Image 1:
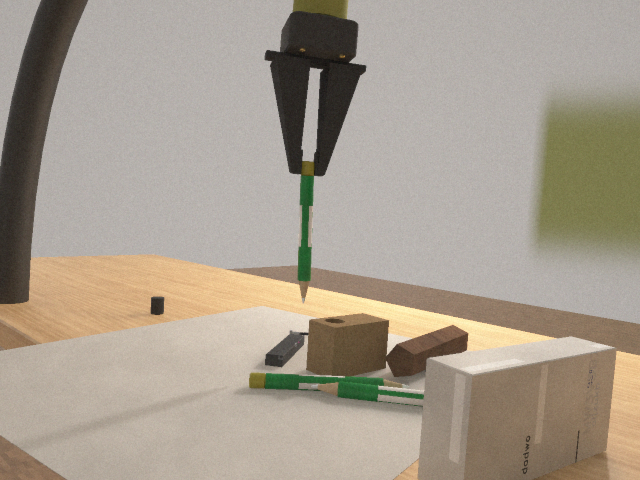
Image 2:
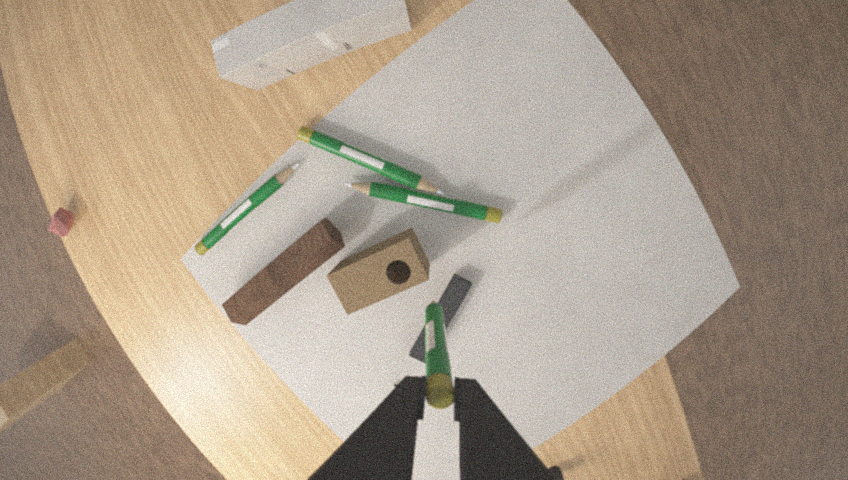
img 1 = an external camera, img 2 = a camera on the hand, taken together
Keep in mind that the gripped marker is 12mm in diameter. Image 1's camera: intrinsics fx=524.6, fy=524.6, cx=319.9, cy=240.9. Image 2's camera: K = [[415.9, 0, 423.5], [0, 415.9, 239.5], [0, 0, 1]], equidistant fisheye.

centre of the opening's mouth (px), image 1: [334, 320]
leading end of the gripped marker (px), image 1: [303, 303]
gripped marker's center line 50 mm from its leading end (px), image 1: [305, 248]
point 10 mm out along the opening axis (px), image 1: [335, 309]
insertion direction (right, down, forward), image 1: [-0.06, 1.00, 0.07]
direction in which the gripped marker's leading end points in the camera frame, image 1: [-0.03, 1.00, 0.09]
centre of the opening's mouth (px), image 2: [398, 272]
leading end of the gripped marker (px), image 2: [433, 300]
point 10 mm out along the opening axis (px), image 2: [397, 276]
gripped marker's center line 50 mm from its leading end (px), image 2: [435, 328]
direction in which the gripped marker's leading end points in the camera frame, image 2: [0.00, -0.19, 0.98]
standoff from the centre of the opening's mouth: 11.9 mm
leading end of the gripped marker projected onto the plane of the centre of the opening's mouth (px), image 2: [433, 295]
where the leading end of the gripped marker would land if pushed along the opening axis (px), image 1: [302, 316]
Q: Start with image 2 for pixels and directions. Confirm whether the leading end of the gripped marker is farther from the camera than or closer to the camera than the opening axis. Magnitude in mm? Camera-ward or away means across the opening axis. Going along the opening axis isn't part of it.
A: farther, 12.7 mm
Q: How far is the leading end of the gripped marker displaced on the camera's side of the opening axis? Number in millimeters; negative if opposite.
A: -12.7
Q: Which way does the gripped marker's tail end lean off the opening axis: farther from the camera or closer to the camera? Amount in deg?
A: closer, 1 degree
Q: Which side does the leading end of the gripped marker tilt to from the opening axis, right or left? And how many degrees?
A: left, 2 degrees
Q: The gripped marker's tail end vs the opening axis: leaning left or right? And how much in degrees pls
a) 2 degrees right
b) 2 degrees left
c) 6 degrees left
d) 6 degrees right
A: a
